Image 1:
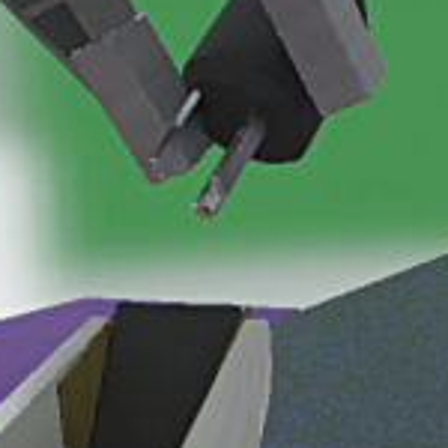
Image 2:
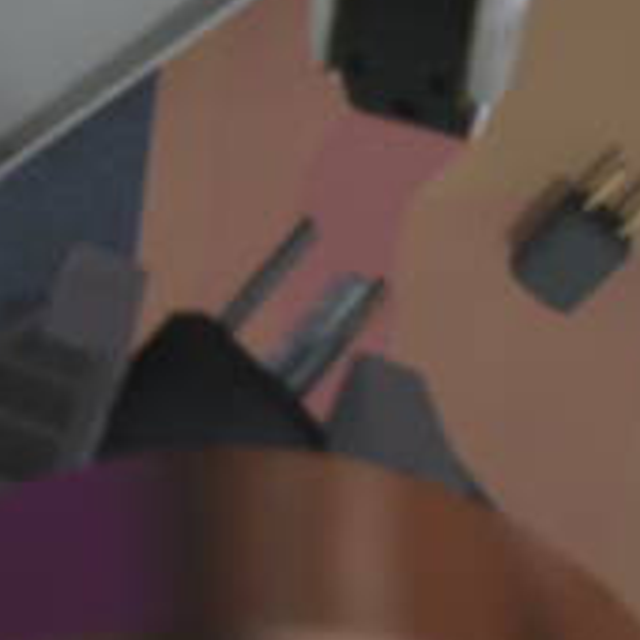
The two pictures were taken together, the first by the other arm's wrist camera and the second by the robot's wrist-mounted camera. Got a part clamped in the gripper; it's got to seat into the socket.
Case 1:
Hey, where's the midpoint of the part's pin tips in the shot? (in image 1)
(194,195)

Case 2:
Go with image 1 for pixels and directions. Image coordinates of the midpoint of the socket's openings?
(190,332)

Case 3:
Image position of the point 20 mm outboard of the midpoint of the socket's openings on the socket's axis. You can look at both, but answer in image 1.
(204,232)

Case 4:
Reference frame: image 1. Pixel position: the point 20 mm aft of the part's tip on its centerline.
(242,118)

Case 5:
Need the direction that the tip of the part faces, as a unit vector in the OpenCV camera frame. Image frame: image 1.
[-0.37, 0.80, -0.48]

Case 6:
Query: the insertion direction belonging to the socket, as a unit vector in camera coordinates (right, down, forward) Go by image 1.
[-0.01, 0.86, -0.51]

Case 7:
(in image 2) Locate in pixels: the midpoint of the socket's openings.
(400,91)

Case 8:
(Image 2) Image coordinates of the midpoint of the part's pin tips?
(353,265)

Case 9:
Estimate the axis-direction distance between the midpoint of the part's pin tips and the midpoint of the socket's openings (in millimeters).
28

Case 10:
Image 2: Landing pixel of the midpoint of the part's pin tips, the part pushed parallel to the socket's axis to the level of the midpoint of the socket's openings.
(418,95)

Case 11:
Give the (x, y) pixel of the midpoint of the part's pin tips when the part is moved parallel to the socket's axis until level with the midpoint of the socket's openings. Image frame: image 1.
(173,331)

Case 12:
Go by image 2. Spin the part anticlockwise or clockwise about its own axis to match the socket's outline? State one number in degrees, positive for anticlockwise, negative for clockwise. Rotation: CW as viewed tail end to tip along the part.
4

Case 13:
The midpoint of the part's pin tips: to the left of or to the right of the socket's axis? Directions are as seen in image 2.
Right

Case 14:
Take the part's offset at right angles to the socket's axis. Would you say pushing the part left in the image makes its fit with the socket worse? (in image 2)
No

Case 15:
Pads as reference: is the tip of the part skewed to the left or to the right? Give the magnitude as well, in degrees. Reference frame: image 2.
23° right

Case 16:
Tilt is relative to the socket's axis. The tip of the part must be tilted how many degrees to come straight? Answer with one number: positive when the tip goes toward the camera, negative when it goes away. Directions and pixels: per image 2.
-7°

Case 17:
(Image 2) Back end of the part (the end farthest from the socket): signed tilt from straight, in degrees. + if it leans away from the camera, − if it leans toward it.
7°

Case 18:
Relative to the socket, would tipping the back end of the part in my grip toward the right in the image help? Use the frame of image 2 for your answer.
Yes
